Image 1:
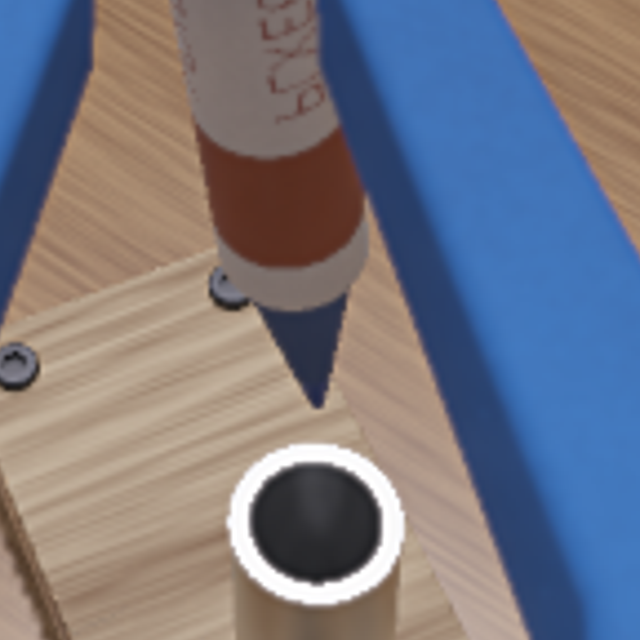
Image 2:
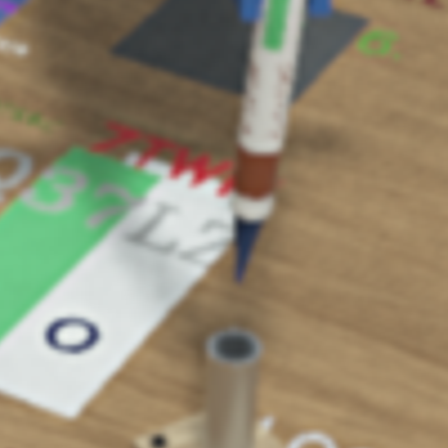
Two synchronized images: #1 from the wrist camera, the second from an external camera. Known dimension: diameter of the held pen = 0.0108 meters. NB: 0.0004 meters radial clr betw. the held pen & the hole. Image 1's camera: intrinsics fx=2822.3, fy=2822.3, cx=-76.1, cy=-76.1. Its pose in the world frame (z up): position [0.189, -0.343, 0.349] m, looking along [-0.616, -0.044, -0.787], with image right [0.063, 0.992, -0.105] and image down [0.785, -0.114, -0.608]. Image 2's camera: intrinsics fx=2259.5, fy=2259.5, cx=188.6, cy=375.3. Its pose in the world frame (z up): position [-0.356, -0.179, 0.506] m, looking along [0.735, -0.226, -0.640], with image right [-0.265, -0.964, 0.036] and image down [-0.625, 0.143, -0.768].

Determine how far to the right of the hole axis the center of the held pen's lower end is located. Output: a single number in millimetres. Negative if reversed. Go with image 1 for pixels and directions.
0
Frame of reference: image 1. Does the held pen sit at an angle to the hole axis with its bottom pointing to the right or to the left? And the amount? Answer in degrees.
right, 4.3°
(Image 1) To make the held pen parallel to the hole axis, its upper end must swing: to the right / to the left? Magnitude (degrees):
right, 4.3°
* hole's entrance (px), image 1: [315, 522]
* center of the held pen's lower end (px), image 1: [317, 403]
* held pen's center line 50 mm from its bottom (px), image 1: [261, 34]
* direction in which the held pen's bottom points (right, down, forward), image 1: [0.18, 0.60, 0.78]
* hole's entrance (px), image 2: [234, 346]
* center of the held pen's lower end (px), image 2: [238, 282]
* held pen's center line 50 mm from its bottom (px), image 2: [263, 119]
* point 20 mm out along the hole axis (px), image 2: [238, 287]
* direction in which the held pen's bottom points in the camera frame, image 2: [-0.11, 0.77, 0.63]
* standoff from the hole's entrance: 21 mm
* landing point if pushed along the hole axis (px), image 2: [234, 346]
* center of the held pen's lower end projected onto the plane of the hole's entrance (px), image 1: [316, 524]
